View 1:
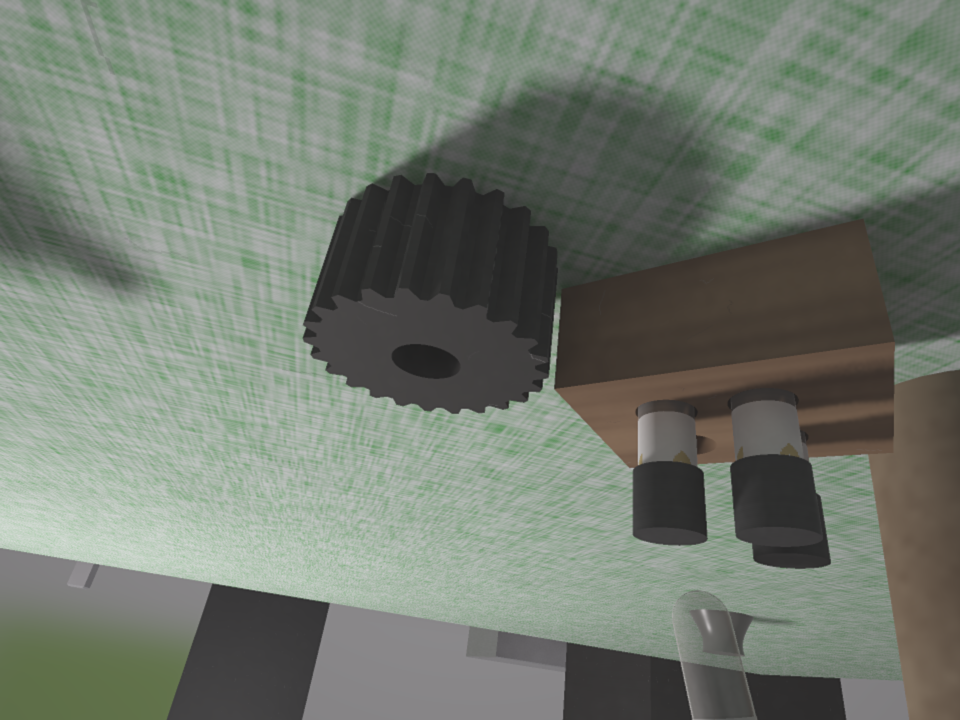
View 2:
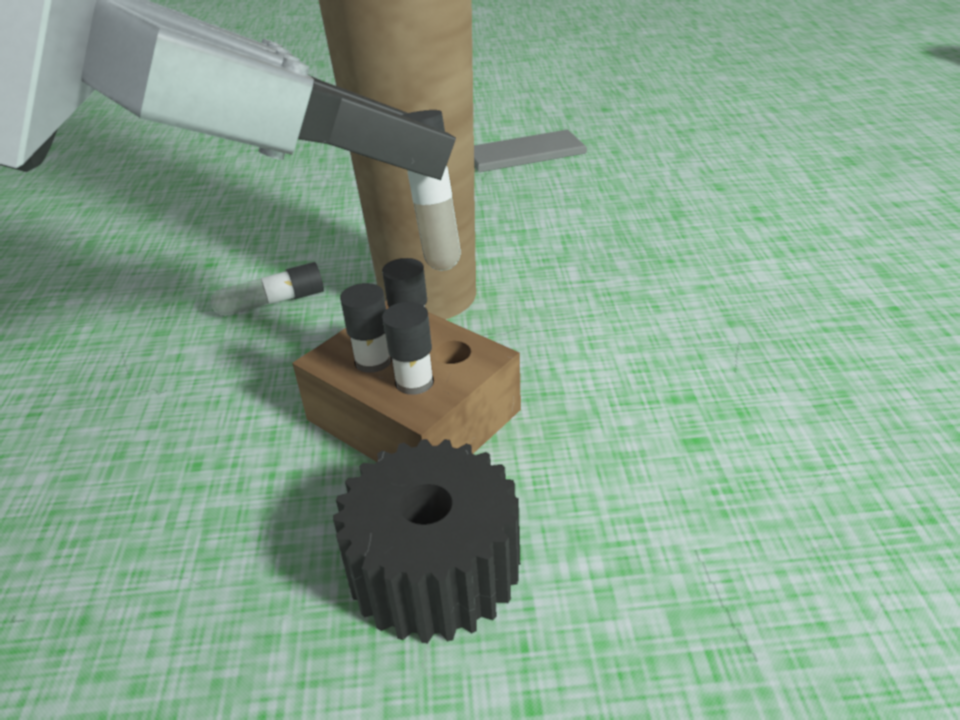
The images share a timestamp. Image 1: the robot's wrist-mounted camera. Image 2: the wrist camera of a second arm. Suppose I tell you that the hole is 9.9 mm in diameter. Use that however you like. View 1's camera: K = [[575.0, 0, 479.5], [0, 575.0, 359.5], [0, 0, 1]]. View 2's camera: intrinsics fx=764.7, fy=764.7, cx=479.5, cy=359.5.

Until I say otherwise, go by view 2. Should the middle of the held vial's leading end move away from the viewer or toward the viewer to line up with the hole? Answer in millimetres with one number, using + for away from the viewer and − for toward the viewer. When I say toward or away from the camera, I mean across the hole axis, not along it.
0.1
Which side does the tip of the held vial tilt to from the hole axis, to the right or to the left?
Right
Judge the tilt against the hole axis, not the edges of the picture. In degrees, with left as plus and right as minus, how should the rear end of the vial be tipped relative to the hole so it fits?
-4.4°
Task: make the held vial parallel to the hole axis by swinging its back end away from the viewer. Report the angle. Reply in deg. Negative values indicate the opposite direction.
-9.9
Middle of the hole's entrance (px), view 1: (688, 445)
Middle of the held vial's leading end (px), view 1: (694, 591)
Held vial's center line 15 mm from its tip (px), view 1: (719, 698)
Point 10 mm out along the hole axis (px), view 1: (690, 498)
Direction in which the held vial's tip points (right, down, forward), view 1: [-0.06, -0.86, 0.51]
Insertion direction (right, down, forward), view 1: [0.13, -0.87, 0.48]
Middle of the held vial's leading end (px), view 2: (444, 268)
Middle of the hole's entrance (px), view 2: (452, 352)
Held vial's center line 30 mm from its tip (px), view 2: (422, 142)
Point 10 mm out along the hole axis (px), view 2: (449, 320)
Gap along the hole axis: 25.2 mm
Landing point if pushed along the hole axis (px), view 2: (452, 352)
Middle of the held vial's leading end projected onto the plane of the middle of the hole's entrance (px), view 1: (687, 445)
